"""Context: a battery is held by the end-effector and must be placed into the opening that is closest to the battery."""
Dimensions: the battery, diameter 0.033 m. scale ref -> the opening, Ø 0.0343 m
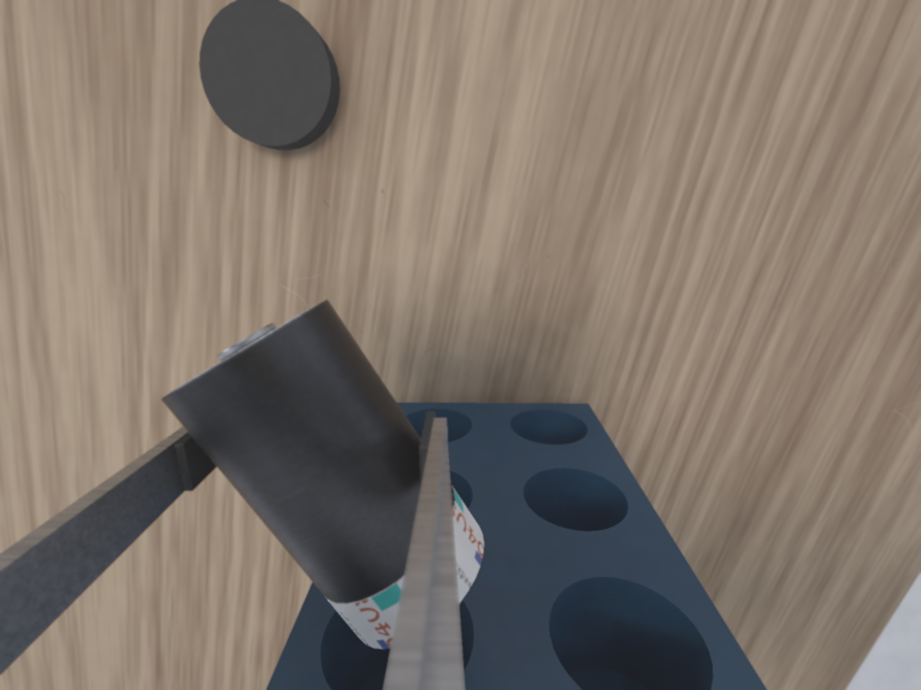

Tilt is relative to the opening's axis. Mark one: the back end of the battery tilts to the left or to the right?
left
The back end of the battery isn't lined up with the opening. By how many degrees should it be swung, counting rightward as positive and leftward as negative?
+29°
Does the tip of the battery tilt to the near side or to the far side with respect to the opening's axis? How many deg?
near side, 5 degrees
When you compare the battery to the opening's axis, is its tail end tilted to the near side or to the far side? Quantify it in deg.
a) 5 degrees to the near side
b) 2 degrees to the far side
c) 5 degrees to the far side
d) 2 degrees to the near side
c
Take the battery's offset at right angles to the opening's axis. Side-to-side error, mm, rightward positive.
5 mm
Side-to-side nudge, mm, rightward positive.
-5 mm
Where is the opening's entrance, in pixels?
[398, 633]
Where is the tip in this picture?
[419, 573]
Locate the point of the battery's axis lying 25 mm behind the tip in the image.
[356, 489]
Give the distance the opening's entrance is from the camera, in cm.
12.0 cm
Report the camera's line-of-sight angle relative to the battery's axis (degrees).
56 degrees
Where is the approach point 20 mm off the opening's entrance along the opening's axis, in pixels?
[394, 562]
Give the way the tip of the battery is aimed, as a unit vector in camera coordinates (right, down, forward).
[0.50, 0.83, 0.25]
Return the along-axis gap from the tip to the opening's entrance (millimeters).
16 mm
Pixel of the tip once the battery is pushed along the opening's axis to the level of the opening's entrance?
[421, 628]
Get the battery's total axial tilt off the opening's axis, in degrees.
30 degrees
